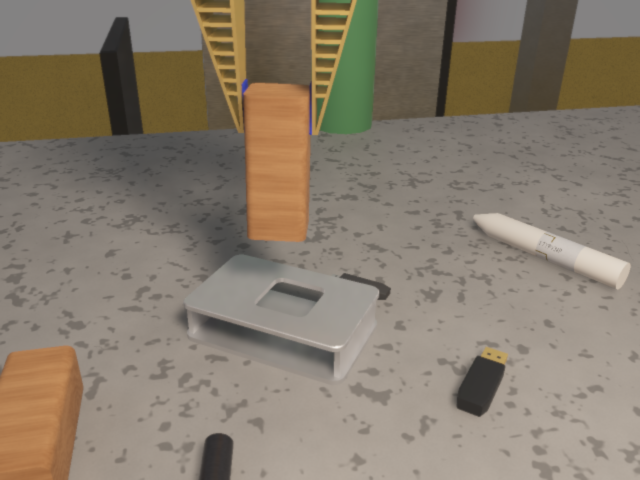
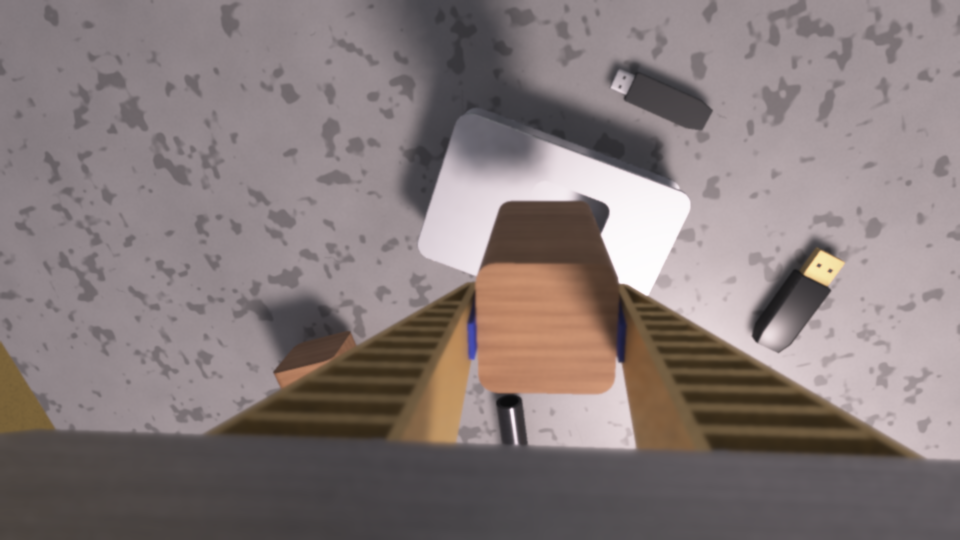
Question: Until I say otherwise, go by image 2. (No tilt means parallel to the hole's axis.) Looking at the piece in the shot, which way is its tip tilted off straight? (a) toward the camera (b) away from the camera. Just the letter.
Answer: b

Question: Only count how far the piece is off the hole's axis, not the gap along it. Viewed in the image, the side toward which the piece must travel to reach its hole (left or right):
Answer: Right

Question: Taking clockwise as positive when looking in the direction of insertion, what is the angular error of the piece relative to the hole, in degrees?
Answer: -21°

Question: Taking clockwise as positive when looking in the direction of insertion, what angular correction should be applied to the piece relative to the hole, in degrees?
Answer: 21°

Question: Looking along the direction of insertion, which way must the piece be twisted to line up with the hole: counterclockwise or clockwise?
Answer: clockwise

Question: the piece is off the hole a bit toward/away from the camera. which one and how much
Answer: toward, 5.6 mm
